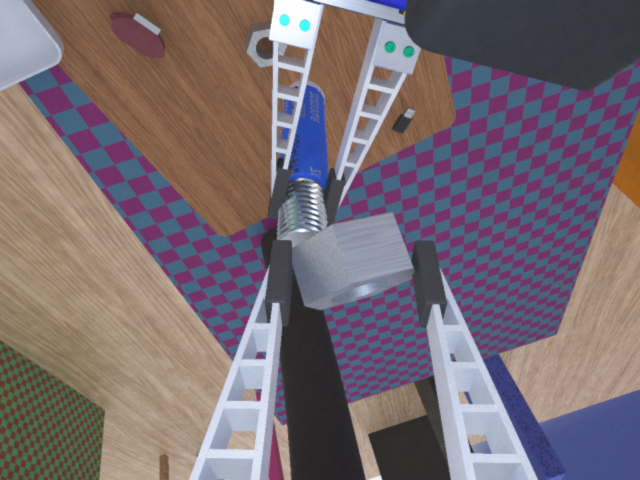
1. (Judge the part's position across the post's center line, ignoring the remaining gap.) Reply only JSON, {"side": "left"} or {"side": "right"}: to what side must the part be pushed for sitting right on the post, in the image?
{"side": "left"}
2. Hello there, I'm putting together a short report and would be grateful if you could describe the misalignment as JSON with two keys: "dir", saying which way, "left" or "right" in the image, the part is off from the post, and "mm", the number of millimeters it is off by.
{"dir": "right", "mm": 18}
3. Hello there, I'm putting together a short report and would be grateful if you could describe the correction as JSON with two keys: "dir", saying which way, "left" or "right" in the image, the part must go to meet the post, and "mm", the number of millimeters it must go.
{"dir": "left", "mm": 18}
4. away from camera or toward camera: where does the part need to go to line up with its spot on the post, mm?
away from camera, 32 mm
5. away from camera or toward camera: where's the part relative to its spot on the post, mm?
toward camera, 32 mm
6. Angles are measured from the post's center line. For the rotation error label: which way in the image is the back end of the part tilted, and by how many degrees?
Right, 16°
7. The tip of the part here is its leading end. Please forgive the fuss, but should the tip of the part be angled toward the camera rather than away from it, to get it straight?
No
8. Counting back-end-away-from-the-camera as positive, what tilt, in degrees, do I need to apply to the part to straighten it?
-29 degrees
